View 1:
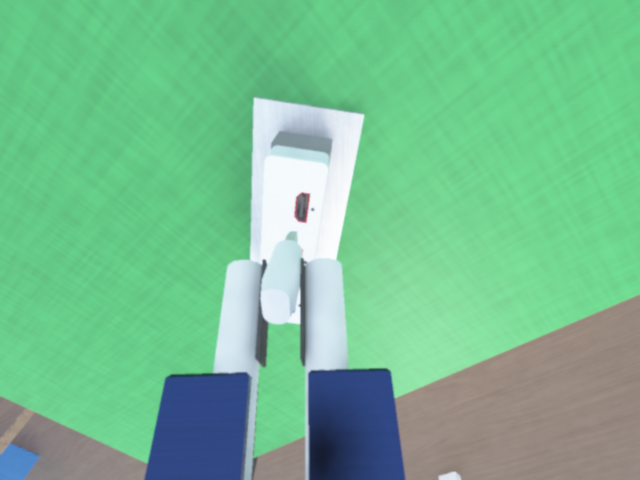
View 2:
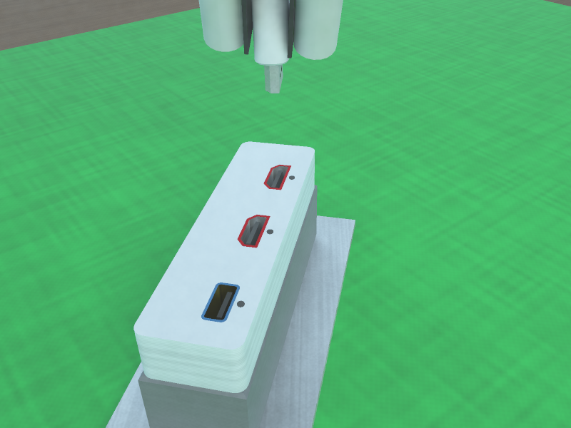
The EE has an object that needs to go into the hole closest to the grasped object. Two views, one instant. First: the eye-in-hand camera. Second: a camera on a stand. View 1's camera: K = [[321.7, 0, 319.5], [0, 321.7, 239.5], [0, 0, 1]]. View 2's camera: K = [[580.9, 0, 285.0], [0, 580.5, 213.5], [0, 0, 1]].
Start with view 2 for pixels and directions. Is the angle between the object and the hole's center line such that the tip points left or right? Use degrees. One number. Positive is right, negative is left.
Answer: 0

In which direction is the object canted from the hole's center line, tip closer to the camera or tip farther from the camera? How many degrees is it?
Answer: closer, 2°

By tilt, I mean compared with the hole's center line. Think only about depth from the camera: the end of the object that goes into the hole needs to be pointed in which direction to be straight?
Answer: Away from the camera

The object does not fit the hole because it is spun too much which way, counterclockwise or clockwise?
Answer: counterclockwise
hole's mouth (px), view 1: (301, 207)
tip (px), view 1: (292, 246)
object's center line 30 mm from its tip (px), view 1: (278, 296)
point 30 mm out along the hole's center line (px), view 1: (293, 241)
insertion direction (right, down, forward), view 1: [0.06, -0.53, 0.85]
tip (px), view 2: (274, 85)
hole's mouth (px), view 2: (276, 176)
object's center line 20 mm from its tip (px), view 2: (271, 20)
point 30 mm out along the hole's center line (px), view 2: (274, 95)
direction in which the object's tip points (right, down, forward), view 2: [0.03, 0.84, 0.54]
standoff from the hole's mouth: 33.5 mm
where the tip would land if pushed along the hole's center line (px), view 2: (276, 176)
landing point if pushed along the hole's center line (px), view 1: (301, 207)
